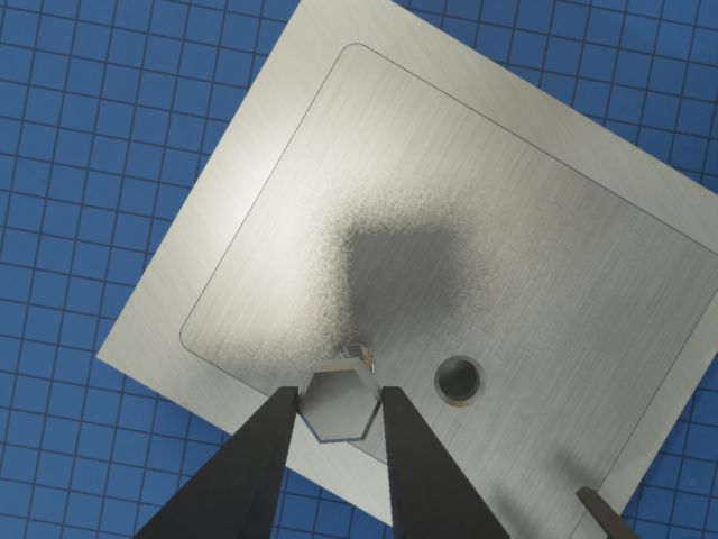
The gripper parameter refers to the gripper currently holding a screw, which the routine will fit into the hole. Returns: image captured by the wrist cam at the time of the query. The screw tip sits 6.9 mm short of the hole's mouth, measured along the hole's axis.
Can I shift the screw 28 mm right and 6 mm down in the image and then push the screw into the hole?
No. Swing the screw's tail end 5° right and 2° up in the image, pivoting on its tip. Then make that move, and slide it straight in.
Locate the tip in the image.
(355, 362)
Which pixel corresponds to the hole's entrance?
(460, 381)
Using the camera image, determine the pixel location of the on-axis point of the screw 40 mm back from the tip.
(339, 399)
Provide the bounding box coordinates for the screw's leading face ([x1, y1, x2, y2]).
[336, 343, 374, 381]
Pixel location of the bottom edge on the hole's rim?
(460, 402)
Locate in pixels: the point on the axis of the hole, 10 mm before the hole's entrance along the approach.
(466, 388)
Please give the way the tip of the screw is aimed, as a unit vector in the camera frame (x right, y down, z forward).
[0.07, -0.07, 0.99]
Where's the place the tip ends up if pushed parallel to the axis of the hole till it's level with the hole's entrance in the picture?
(354, 358)
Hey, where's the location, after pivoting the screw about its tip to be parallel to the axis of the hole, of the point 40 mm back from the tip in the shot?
(357, 391)
